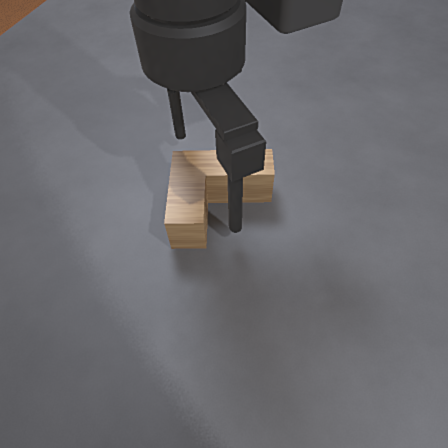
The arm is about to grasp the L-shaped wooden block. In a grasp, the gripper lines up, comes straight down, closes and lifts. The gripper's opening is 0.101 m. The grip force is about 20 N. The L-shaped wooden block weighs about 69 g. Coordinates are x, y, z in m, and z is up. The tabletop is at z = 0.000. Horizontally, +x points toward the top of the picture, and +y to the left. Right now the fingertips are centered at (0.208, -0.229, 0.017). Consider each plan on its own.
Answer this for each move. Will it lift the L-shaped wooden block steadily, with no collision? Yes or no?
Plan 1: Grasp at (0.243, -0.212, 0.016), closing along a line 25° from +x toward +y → No
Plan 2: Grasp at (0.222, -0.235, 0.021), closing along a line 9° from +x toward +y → Yes
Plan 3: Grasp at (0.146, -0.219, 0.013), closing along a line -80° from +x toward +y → No
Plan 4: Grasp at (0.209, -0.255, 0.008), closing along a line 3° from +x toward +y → Yes
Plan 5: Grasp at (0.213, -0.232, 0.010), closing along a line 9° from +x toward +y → Yes
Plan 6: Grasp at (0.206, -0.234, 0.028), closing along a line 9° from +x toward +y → No
